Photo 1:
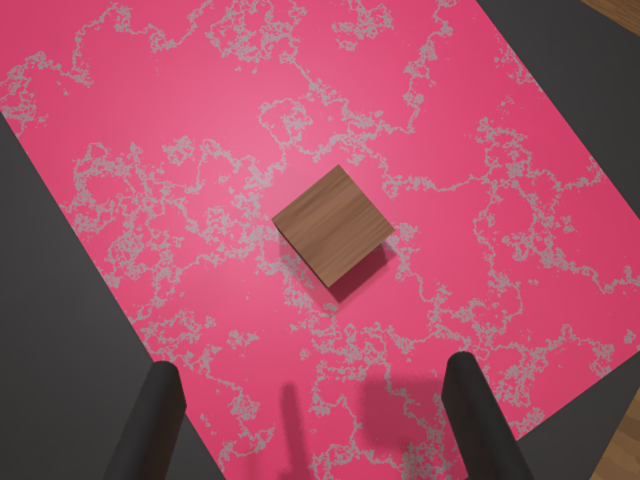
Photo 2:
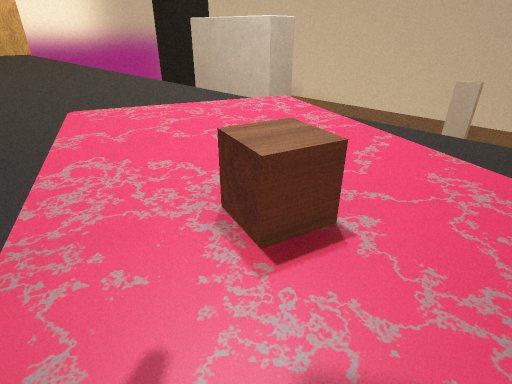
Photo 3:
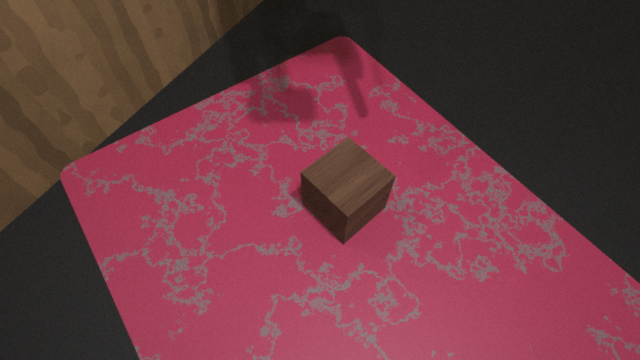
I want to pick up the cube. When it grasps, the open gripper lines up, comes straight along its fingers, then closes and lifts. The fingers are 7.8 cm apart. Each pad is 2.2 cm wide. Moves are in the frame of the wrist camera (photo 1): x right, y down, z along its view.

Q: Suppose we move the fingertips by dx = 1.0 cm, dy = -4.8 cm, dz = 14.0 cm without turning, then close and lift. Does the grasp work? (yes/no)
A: yes

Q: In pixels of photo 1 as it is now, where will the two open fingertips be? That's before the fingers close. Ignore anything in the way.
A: (271, 231) and (393, 228)
